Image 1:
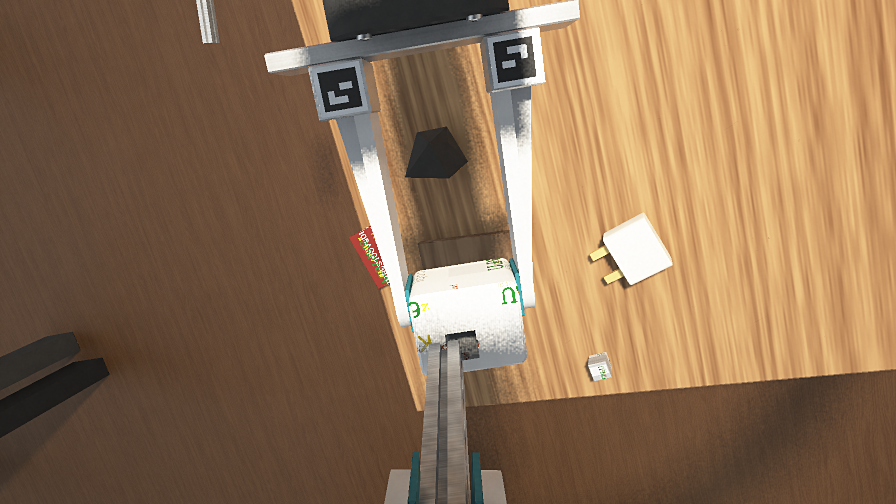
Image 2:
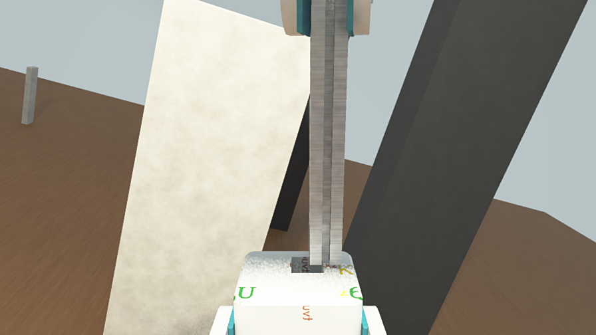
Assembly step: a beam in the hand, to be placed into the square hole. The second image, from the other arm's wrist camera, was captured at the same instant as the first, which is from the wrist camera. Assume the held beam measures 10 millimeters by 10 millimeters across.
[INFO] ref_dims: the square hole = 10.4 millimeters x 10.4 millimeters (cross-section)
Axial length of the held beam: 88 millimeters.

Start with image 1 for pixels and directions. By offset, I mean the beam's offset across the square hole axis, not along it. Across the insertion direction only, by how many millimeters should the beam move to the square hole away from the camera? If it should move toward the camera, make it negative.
-2.3 mm

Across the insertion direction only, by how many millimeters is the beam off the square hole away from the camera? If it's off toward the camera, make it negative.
+2.3 mm

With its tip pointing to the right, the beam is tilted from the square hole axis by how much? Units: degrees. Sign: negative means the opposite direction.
0

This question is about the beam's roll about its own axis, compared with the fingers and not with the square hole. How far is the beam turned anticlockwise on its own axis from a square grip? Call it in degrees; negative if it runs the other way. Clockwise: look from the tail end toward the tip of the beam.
10

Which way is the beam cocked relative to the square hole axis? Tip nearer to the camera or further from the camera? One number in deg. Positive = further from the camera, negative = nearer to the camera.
0

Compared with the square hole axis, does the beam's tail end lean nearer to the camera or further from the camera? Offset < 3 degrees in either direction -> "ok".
ok
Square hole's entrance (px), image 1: (462, 346)
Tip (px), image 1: (446, 355)
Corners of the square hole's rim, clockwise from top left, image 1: (444, 334), (475, 330), (479, 357), (449, 362)
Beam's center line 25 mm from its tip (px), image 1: (446, 392)
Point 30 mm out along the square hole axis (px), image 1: (464, 390)
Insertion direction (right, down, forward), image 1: [0.00, -0.27, 0.96]
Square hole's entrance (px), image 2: (307, 264)
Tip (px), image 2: (324, 257)
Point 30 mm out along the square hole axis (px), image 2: (307, 177)
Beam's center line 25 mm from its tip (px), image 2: (325, 185)
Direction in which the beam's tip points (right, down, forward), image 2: [0.00, 0.96, 0.27]
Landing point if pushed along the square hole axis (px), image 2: (324, 262)
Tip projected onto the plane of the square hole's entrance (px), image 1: (446, 352)
